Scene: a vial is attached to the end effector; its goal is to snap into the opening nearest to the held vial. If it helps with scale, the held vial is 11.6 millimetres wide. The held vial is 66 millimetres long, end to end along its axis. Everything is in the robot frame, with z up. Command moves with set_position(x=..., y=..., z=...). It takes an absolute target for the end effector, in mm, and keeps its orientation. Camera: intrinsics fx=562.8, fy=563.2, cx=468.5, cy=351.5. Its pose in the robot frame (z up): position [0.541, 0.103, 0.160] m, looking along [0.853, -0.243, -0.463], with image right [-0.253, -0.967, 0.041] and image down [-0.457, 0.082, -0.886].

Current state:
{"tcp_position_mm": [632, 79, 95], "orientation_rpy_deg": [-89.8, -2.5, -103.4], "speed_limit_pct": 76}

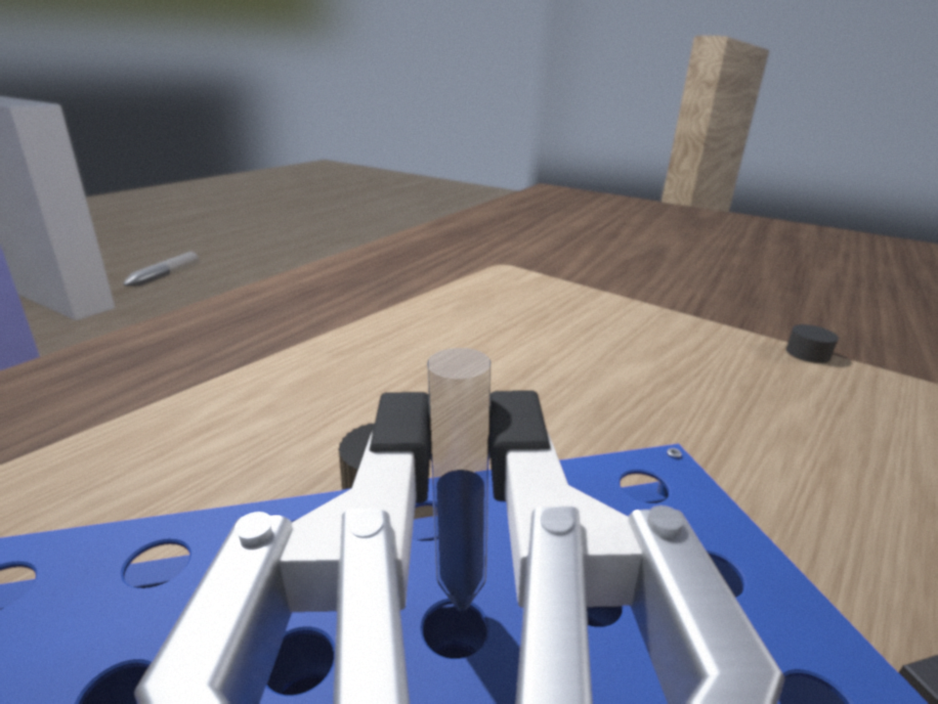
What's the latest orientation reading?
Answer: [-89.8, -2.5, -103.4]
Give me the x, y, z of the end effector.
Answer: [632, 79, 95]
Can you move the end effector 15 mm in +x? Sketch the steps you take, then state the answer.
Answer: Now at [632, 79, 95]
Move by [15, 0, 0]
x: 632 + 15 = 647
y: 79 + 0 = 79
z: 95 + 0 = 95
=> set_position(x=647, y=79, z=95)
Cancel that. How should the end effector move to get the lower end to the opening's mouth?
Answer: set_position(x=628, y=82, z=93)
